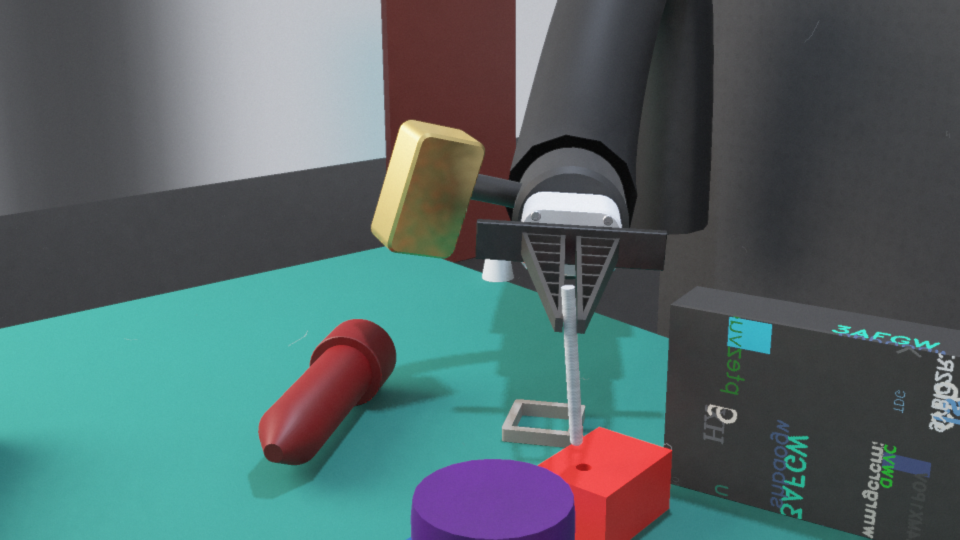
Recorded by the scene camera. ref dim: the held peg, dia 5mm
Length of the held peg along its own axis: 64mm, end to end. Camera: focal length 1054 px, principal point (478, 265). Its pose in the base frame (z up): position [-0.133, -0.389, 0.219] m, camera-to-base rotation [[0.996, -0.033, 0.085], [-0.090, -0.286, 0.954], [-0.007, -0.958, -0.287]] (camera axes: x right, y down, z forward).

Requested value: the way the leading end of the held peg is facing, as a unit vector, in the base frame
[0.07, -0.01, -1.00]
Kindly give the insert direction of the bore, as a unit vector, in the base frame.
[0.00, 0.00, -1.00]
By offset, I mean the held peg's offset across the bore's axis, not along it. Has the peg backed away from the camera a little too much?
Yes
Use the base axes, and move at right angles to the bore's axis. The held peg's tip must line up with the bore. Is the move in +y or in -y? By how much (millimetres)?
-y, 2.1 mm
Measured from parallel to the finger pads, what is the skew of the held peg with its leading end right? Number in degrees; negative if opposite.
6.9
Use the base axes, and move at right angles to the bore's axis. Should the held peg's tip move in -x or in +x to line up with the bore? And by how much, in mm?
+x, 2.5 mm
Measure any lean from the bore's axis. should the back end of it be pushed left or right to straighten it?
right
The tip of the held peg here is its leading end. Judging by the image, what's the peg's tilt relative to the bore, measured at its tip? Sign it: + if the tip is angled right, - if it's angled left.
4.1°
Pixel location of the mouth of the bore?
(583, 467)
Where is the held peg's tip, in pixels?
(576, 445)
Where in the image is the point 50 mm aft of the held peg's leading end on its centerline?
(570, 323)
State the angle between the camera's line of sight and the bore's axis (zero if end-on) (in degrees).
62.5°
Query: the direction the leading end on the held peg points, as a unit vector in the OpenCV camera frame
[0.08, 0.96, 0.28]
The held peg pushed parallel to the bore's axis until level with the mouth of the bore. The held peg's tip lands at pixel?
(576, 465)
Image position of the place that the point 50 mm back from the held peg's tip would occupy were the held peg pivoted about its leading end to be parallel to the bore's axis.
(579, 323)
